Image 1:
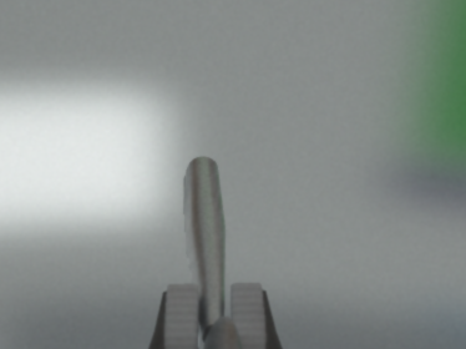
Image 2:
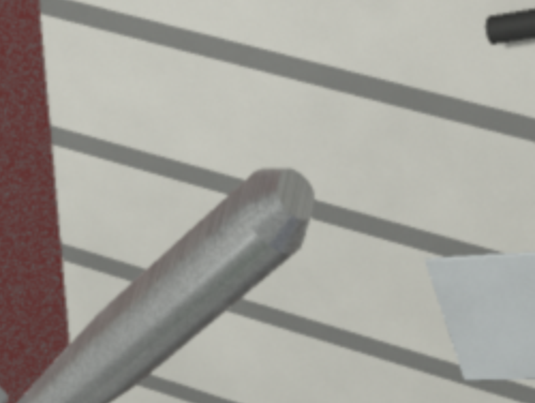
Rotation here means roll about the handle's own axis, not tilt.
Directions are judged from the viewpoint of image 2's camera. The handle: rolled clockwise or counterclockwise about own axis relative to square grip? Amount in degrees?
18 degrees counterclockwise
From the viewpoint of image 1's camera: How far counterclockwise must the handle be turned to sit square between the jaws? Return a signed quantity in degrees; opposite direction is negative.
18
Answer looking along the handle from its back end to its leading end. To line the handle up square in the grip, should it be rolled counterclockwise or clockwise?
Counterclockwise
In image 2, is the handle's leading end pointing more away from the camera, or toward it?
Toward
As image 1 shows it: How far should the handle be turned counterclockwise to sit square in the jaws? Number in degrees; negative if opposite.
18
